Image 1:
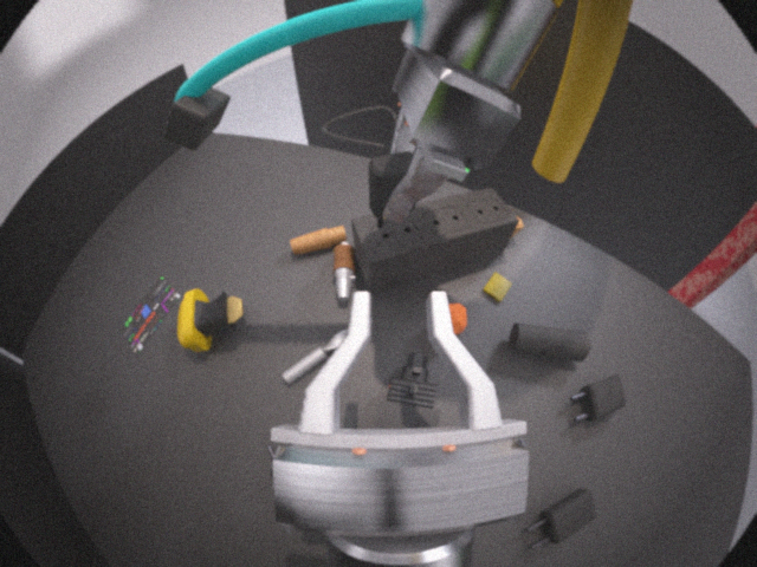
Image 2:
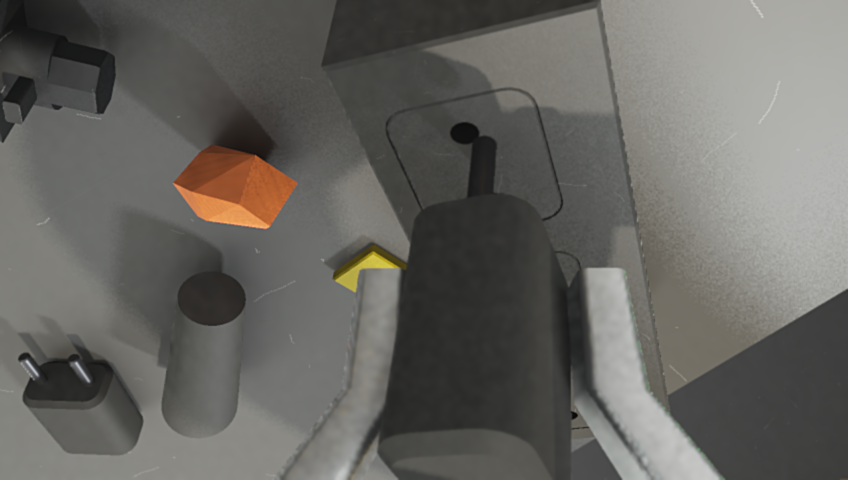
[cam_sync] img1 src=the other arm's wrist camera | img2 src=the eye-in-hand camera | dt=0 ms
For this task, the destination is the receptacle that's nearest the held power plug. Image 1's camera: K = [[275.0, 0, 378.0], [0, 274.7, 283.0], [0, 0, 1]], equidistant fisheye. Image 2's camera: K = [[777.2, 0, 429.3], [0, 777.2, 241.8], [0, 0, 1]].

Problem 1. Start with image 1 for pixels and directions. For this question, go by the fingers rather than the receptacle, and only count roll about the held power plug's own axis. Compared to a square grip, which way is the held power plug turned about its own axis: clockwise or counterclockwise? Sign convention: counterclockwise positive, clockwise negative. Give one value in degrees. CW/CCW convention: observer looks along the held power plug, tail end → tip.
21

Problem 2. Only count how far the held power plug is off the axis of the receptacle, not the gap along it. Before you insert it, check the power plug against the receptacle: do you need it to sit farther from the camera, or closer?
Closer

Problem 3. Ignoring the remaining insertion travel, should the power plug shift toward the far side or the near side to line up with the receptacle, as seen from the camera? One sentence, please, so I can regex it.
It should shift toward the near side.

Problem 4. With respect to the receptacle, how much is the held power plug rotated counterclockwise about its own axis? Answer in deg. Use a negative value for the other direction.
3

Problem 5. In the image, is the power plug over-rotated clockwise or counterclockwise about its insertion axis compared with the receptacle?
counterclockwise

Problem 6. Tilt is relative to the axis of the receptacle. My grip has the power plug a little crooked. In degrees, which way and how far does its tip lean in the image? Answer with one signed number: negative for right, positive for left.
2°

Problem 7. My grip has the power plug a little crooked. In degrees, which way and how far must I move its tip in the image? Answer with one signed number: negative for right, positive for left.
-2°

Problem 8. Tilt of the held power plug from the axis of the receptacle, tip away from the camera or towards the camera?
Away

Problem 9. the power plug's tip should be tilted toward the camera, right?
yes

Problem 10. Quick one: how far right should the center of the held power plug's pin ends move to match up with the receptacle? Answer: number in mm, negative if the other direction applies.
4.7

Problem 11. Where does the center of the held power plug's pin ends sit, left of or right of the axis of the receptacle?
Left
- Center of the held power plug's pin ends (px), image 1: (391, 223)
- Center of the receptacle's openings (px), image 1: (396, 232)
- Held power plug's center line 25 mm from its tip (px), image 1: (392, 201)
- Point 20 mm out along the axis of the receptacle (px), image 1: (397, 215)
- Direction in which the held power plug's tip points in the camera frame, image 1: [-0.02, 0.47, 0.88]
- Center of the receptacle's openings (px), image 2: (477, 168)
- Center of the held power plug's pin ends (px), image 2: (500, 179)
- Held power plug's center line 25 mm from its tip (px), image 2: (492, 287)
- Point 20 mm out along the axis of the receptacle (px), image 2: (476, 246)
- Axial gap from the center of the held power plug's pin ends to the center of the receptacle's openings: 7.1 mm
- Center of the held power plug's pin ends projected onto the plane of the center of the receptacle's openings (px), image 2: (500, 153)
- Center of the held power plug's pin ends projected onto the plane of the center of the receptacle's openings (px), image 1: (390, 229)
